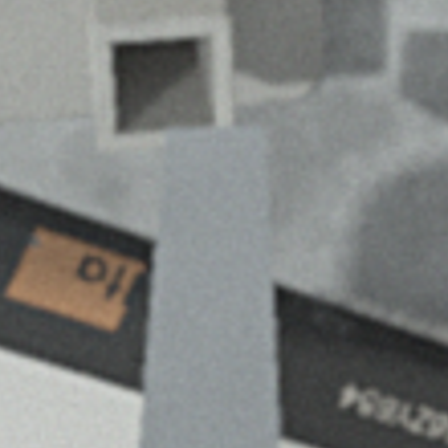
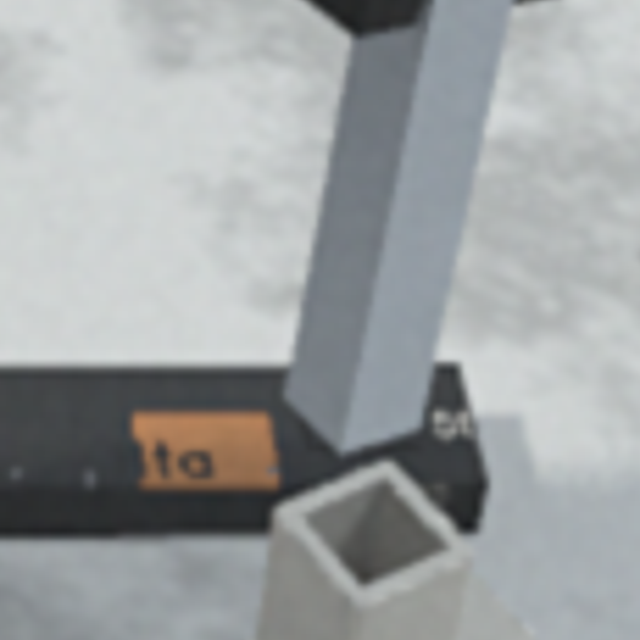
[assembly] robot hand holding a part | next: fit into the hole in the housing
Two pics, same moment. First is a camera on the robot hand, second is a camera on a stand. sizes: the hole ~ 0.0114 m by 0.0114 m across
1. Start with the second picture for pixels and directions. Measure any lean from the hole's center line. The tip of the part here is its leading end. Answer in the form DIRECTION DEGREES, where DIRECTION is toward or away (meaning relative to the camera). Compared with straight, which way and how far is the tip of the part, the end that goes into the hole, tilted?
toward 8

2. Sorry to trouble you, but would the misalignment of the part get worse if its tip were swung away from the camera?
No

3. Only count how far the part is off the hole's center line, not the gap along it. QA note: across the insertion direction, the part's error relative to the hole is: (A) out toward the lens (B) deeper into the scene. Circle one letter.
A

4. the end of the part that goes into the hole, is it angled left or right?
left

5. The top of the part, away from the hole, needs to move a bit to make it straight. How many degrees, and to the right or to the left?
2° to the left

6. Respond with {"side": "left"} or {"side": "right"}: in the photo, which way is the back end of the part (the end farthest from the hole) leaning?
{"side": "right"}

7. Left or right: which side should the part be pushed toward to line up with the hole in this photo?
right
